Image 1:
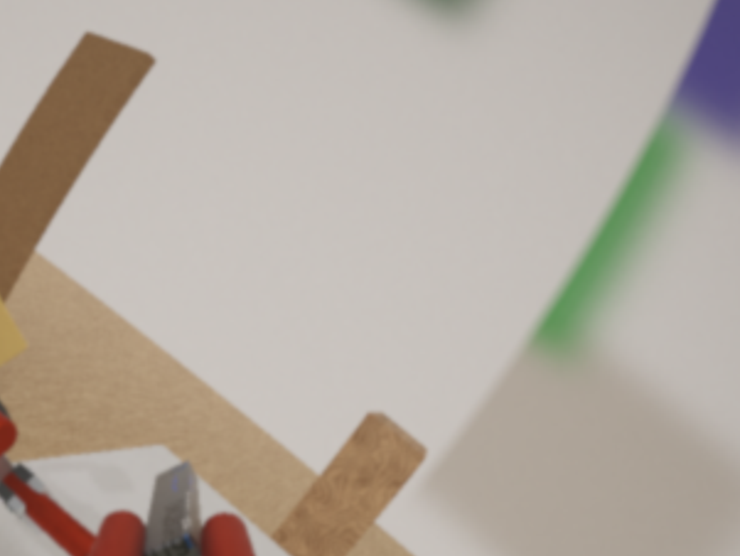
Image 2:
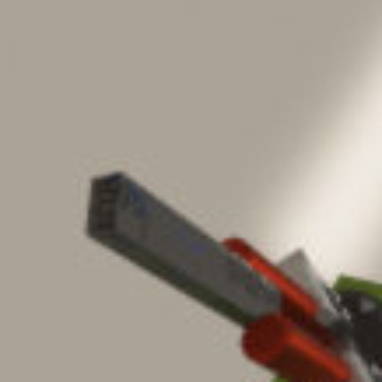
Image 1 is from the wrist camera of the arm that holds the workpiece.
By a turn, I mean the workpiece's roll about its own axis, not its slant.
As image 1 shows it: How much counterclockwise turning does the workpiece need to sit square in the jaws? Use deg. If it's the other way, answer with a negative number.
-27.5
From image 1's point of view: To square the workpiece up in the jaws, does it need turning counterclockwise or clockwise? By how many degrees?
27.5 degrees clockwise
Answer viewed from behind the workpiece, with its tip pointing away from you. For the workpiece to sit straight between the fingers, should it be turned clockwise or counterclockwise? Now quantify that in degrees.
27.5 degrees clockwise
